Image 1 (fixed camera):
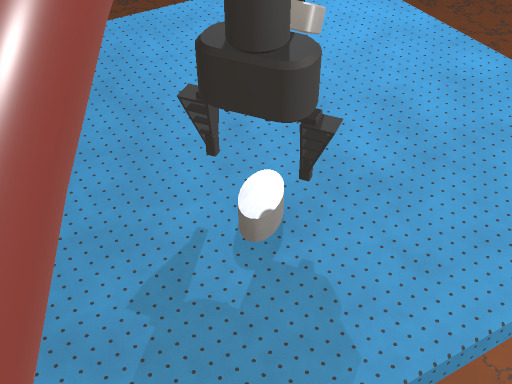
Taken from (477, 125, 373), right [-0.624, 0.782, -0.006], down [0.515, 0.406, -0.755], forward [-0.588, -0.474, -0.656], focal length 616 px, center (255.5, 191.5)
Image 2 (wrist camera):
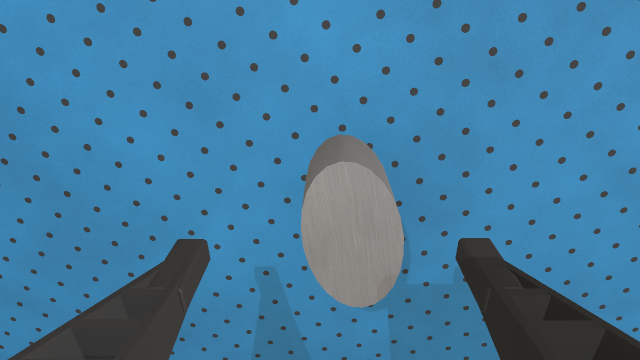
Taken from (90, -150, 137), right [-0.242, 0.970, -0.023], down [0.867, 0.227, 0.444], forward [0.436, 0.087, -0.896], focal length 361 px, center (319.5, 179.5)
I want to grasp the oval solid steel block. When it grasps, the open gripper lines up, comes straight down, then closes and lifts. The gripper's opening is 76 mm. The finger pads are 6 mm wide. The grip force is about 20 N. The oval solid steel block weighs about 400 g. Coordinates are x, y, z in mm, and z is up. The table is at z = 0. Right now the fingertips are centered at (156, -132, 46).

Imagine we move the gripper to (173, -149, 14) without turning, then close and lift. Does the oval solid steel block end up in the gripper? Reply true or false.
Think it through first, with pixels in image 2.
Open fingertips: (186, 225) and (374, 224)
Their height above the table: 14 mm
Way in: a finger hits the oval solid steel block at (382, 233).
Answer: false

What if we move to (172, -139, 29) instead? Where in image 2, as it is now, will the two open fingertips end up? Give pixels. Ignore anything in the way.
(196, 251) and (403, 251)
